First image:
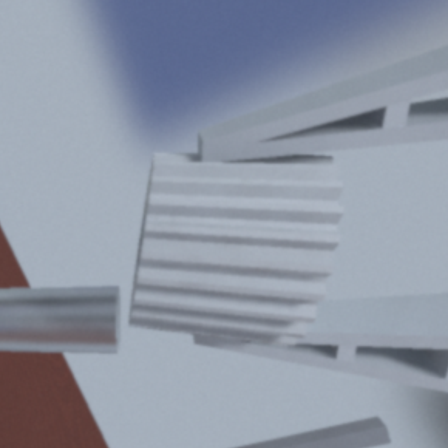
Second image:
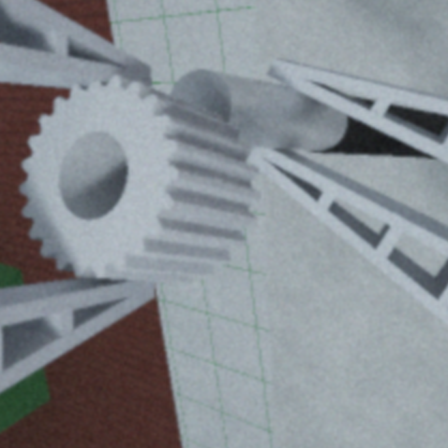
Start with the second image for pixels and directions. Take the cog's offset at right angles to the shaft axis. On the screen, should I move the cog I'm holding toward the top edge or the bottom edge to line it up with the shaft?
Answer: top

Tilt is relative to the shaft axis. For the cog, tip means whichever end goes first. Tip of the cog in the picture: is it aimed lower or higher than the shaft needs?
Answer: lower

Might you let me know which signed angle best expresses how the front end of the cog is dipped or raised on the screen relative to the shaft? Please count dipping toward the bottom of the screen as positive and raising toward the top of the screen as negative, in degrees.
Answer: +8.4°

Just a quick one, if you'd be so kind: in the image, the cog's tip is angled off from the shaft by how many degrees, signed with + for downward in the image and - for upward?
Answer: +8.4°
